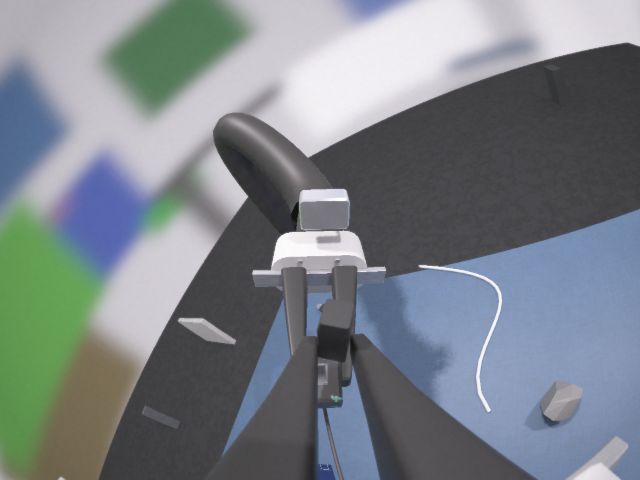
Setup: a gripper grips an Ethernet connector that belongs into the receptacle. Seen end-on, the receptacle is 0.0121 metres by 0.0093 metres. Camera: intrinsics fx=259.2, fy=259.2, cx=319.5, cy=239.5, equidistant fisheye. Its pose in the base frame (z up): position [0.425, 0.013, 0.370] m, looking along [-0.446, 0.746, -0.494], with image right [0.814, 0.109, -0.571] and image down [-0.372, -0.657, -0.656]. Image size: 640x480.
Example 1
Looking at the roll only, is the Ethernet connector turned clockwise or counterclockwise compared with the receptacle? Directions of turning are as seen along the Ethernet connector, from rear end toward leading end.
clockwise
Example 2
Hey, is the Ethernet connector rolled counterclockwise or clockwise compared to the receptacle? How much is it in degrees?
clockwise, 15°
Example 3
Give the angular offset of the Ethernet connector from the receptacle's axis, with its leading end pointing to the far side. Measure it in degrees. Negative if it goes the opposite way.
1
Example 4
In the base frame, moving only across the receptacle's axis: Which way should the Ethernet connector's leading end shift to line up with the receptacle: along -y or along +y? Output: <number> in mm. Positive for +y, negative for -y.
-5
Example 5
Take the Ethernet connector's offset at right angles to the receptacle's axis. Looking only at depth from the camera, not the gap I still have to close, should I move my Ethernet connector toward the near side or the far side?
Toward the near side.
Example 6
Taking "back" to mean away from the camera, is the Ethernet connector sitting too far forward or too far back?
too far back
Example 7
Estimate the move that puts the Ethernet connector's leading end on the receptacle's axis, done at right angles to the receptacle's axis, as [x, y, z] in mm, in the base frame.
[-5.9, -5.3, 4.0]
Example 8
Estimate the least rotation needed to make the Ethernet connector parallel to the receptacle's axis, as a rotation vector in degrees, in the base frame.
[-1, 0, 0]
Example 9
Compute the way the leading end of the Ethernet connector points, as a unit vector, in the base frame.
[-0.57, 0.02, -0.82]
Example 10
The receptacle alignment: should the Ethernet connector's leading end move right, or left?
left
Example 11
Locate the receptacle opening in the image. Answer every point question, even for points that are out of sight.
(320, 374)
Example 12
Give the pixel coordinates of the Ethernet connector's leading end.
(333, 357)
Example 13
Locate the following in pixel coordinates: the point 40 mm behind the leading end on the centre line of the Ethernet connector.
(336, 324)
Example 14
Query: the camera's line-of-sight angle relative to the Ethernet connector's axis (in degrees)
22°
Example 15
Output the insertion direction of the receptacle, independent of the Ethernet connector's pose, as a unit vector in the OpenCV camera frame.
[0.01, 0.75, 0.66]
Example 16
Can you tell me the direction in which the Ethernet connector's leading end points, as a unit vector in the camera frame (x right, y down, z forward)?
[0.01, 0.74, 0.67]
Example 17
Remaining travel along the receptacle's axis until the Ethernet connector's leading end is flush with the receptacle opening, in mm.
16 mm
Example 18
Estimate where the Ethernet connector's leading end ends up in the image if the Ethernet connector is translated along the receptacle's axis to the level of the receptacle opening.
(332, 367)
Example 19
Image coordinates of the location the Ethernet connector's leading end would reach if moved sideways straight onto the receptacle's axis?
(319, 364)
